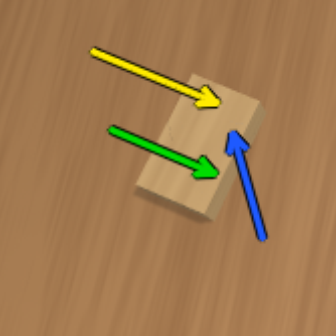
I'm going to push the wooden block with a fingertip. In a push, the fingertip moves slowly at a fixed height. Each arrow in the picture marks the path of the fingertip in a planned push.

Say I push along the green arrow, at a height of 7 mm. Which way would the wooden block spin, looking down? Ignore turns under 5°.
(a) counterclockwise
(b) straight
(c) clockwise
a
